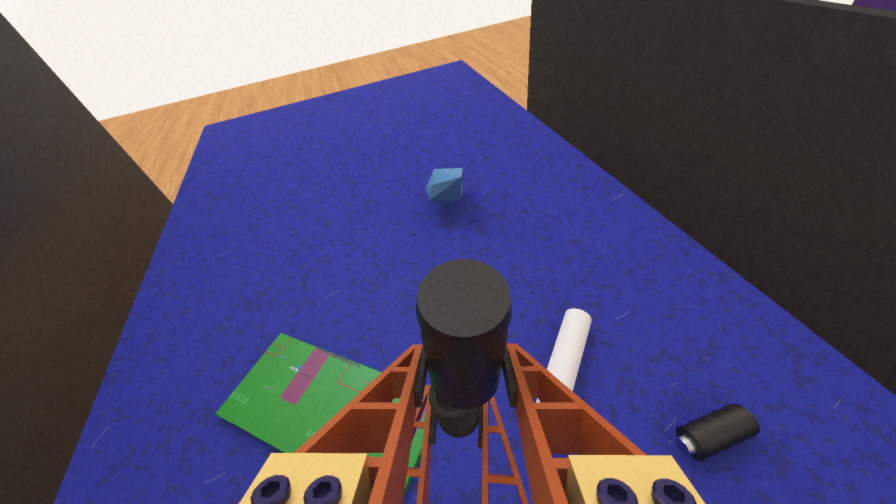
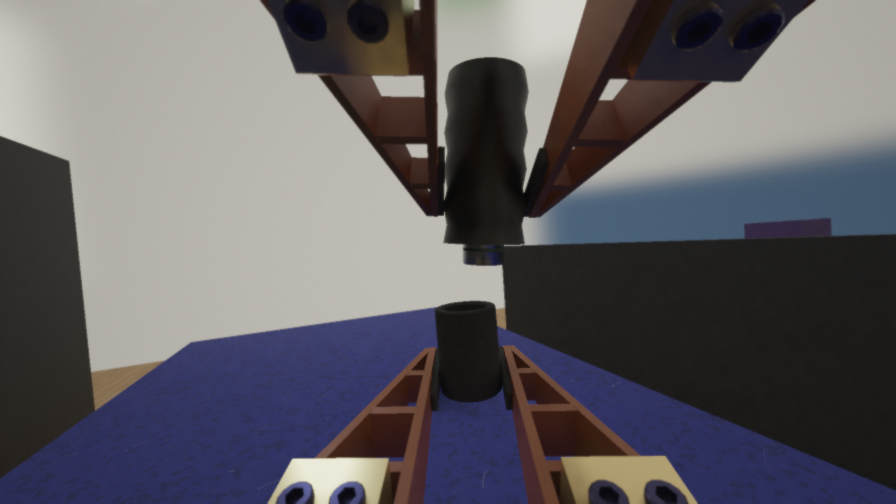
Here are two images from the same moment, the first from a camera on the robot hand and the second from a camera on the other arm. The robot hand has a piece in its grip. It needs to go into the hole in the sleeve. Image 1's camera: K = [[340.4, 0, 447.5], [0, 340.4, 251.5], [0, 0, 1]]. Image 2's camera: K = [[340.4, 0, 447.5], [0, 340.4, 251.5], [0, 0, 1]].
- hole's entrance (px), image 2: (464, 306)
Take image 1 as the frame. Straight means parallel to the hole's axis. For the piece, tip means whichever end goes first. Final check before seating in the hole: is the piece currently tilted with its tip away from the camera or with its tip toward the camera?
It is tilted with its tip 4° away from the camera.
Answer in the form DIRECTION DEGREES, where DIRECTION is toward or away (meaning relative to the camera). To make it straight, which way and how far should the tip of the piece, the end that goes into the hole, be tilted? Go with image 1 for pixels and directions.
toward 4
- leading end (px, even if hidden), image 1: (464, 379)
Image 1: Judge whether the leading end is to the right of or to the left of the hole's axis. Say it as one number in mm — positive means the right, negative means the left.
6.0
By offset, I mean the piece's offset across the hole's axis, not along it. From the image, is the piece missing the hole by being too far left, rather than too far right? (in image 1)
No
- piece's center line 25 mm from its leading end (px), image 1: (464, 346)
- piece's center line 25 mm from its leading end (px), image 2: (484, 175)
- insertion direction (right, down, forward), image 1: [0.14, 0.68, 0.72]
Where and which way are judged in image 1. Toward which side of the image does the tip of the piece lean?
Left
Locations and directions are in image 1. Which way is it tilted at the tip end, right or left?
left
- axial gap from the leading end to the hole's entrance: 11.6 mm
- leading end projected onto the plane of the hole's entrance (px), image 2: (486, 304)
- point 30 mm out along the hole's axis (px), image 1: (438, 355)
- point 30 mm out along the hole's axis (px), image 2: (455, 201)
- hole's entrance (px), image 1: (451, 393)
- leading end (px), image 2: (483, 263)
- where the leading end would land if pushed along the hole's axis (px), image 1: (468, 392)
